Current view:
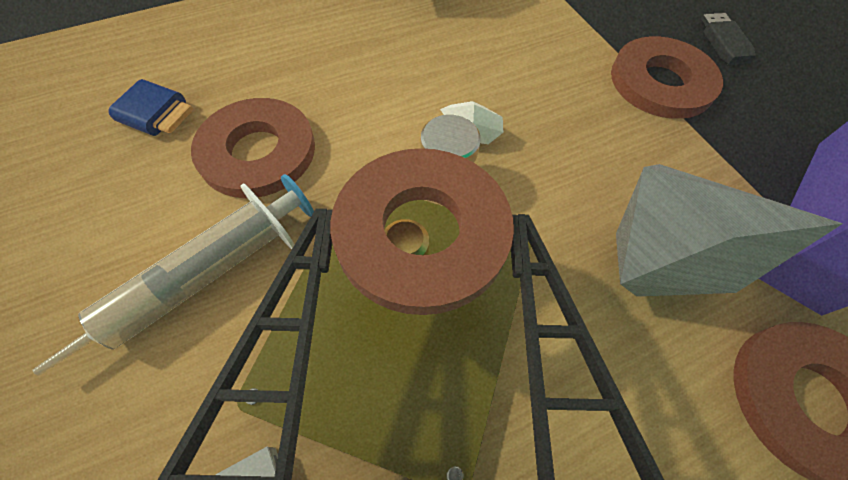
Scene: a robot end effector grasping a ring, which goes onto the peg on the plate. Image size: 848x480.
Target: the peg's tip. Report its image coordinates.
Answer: [404, 237]

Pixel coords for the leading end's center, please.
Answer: [422, 231]

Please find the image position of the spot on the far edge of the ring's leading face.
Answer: [420, 162]

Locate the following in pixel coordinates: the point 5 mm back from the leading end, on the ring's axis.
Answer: [422, 223]

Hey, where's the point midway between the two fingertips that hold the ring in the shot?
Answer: [422, 215]

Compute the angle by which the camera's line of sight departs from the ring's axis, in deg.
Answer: 29

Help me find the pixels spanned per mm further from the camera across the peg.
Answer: 2.5

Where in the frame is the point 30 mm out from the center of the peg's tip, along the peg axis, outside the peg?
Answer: [402, 187]

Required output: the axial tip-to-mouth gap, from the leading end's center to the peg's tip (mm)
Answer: 10.8

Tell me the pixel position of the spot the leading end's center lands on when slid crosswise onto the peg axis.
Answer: [404, 221]

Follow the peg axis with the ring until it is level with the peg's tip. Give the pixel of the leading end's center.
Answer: [421, 246]

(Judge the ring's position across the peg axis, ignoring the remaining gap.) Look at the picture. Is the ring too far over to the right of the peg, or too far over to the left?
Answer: right

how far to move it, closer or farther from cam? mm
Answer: farther, 3.8 mm

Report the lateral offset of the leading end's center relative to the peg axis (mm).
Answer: 6.8
